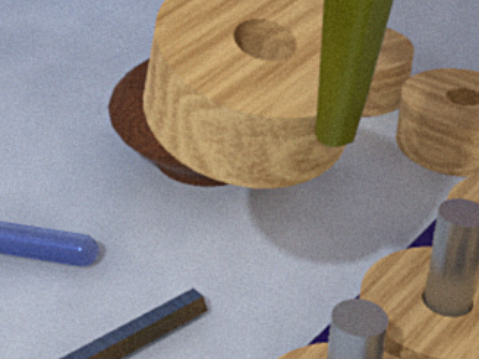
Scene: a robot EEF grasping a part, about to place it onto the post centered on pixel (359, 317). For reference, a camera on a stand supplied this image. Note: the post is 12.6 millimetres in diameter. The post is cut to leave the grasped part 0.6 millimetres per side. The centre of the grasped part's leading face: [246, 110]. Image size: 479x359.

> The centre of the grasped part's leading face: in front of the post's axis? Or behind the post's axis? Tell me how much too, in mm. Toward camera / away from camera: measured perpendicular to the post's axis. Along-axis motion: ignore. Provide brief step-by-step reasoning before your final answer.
Bottom at [246, 110], post at [359, 317]
Gap along the axis ≈ 37.3 mm
Pushed straight on, it lands at [240, 242]
Its miss has a component of 62.3 px away from the viewer
Scale that way ≈ 2.72 px/mm
Offset = 62.3 / 2.72 = 22.9 mm
Answer: 22.9 mm behind
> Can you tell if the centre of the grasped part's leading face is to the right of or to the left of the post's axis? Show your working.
Bottom at [246, 110], post at [359, 317]
Gap along the axis ≈ 37.3 mm
Pushed straight on, it lands at [240, 242]
Its miss has a component of 124.8 px to the left
Scale that way ≈ 4.3 px/mm
Offset = 124.8 / 4.3 = 29.0 mm
Answer: left
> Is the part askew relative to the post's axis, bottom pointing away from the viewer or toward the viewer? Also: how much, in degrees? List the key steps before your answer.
If it were straight, the part would be seen about 60° from end-on
It's seen about 47° from end-on
Its top leans 60 - 47 = 13° toward the viewer, so its bottom points away from the viewer
Answer: 13° away
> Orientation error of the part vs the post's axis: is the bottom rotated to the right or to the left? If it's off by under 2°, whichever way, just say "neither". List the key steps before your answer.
Bottom at [246, 110]
20 mm back along its center line: [264, 43]
If it were straight, that would be at [250, 30]
The difference has a component of 15.7 px to the right
At about 4.65 px/mm, that's 15.7 / 4.65 = 3.4 mm
Its top leans asin(3.4 / 20) = 10° that way, so its bottom points to the left
Answer: left
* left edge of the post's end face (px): [331, 314]
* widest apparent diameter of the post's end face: 57 px
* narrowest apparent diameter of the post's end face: 37 px
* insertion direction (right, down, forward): [-0.02, 0.87, 0.50]
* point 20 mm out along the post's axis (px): [368, 245]
